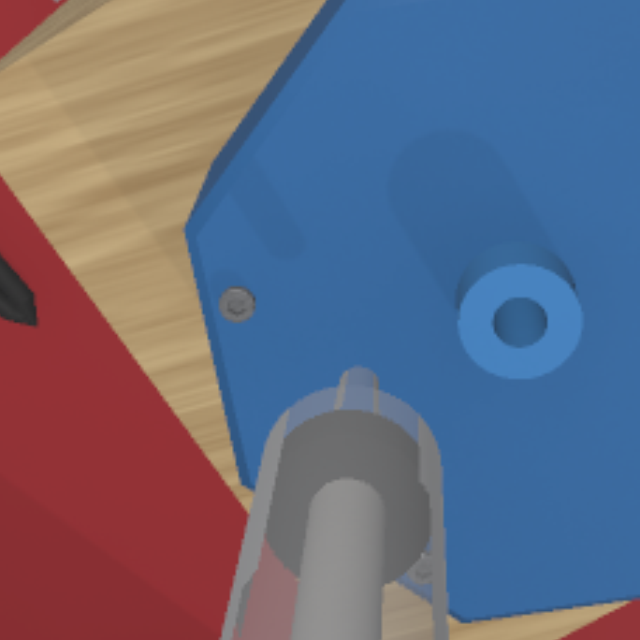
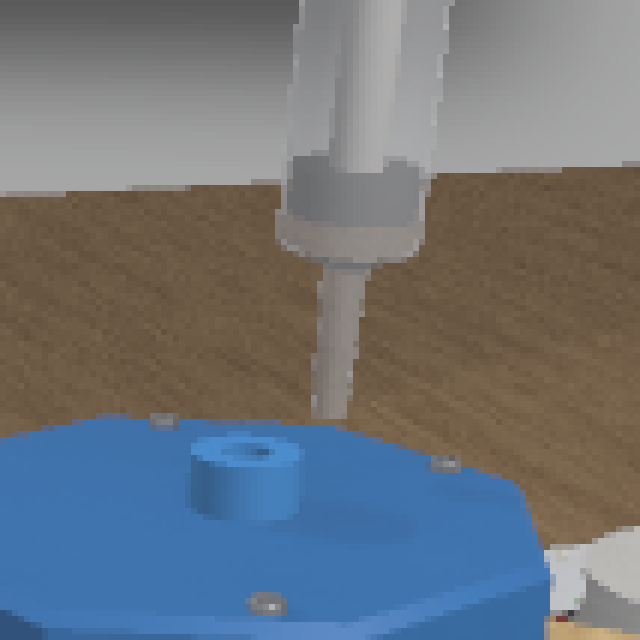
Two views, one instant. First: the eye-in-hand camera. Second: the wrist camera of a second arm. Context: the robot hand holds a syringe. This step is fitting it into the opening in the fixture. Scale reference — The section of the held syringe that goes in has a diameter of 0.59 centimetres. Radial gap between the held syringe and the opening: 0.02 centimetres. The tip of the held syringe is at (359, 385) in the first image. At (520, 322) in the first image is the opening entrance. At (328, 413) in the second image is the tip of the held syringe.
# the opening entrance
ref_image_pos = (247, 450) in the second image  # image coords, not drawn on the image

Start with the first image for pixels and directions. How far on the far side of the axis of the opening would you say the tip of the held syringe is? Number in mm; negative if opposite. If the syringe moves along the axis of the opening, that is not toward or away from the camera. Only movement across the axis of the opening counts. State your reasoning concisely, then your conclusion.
The first image: leading end at (359, 385), opening at (520, 322)
The second image: leading end at (328, 413), opening at (247, 450)
Let g be the gap along the axis, d the offset away from the first image's camera, and s the offset to the right in the first image
s ≈ -19.3 mm
In the first image it looks 4.3 mm out along the axis: 0.4 g + 0.91 d + 0.12 s = 4.3
In the second image it looks 5.4 mm out along the axis: 0.96 g + 0.22 d - 0.18 s = 5.4
Solving: g = 0.4 mm, d = 7.1 mm
Answer: 7.1

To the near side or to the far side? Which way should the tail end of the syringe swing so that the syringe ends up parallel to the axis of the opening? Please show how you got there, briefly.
If it were straight, the syringe would be seen about 25° from end-on
It's seen about 22° from end-on
Its tail end leans 25 - 22 = 3° to the near side, so its leading end points to the far side
Answer: far side
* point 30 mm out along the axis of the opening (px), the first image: (540, 442)
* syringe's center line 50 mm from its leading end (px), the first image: (339, 599)
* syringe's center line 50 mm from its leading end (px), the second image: (370, 37)
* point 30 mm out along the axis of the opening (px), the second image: (259, 218)
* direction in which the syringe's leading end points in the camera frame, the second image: [-0.04, 0.89, 0.45]
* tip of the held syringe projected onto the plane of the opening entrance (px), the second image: (328, 417)
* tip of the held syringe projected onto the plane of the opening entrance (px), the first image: (359, 383)
